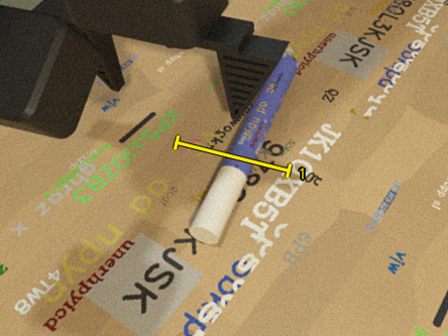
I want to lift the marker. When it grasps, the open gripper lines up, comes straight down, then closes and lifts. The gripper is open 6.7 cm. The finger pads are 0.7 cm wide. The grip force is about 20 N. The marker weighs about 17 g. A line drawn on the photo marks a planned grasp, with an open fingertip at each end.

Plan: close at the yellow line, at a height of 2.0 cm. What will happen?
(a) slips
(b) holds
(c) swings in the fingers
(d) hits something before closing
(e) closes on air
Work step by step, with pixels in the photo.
Open fingertips: [176, 142] and [288, 170]
Way in: clear.
Between the pads: nothing. They close 0.4 cm short of it.
Answer: e
